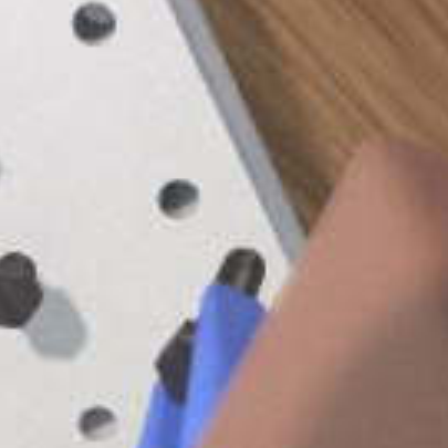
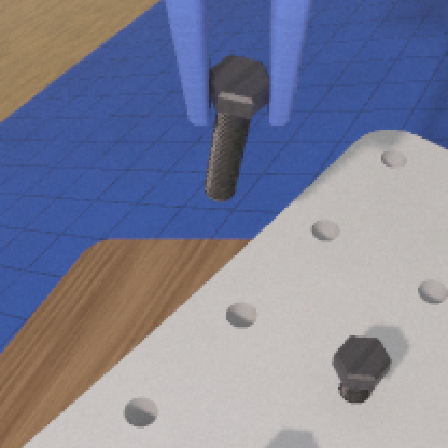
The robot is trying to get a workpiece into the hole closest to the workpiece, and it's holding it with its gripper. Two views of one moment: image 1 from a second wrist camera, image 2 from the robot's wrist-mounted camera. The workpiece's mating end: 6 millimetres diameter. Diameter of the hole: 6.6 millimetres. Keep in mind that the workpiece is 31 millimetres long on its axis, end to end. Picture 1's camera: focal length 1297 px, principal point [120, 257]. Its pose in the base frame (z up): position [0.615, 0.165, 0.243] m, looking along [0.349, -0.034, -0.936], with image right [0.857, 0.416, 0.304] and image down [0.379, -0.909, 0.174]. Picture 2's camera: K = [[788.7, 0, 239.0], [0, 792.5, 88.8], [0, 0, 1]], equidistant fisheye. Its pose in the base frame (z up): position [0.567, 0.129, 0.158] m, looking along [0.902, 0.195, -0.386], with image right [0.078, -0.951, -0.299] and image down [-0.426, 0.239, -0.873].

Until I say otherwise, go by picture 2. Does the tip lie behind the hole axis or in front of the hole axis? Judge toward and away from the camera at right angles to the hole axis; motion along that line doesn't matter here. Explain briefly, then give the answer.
Picture 2: tip at [219, 189], hole at [241, 315]
Picture 1: tip at [244, 266], hole at [179, 199]
Let g be the gap along the axis, d the offset away from picture 2's camera, and s the offset to the right in picture 2
s ≈ -4.0 mm
In picture 2 it looks 23.2 mm out along the axis: 0.57 g + 0.82 d + 0.02 s = 23.2
In picture 1 it looks 8.9 mm across the axis (right is positive): 0.91 d - 0.4 s = 8.9
Solving: g = 29.3 mm, d = 8.0 mm
Answer: Behind

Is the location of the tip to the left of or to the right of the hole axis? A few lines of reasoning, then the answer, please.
Tip at [219, 189], hole at [241, 315]
Gap along the axis ≈ 29.3 mm
Pushed straight in, it lands at [222, 284]
Its miss has a component of 19.1 px to the left
Scale that way ≈ 4.76 px/mm
Offset = 19.1 / 4.76 = 4.0 mm
Answer: Left

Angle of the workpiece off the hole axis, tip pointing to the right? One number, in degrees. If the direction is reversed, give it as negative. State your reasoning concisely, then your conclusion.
Tip at [219, 189]
30 mm back along its center line: [240, 81]
If it were straight, that would be at [216, 59]
The difference has a component of 23.4 px to the right
At about 6.27 px/mm, that's 23.4 / 6.27 = 3.7 mm
Its rear end leans asin(3.7 / 30) = 7° that way, so its tip points to the left
Answer: -7

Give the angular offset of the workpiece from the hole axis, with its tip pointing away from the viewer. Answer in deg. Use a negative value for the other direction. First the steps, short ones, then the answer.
If it were straight, the workpiece would be seen about 44° from end-on
It's seen about 35° from end-on
Its rear end leans 44 - 35 = 9° toward the viewer, so its tip points away from the viewer
Answer: 9

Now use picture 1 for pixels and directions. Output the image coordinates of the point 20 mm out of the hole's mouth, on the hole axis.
[178, 244]

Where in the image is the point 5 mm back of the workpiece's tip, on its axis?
[238, 281]

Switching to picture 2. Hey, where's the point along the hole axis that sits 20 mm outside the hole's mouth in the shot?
[241, 254]

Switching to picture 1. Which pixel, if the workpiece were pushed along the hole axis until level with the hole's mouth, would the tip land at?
[236, 198]
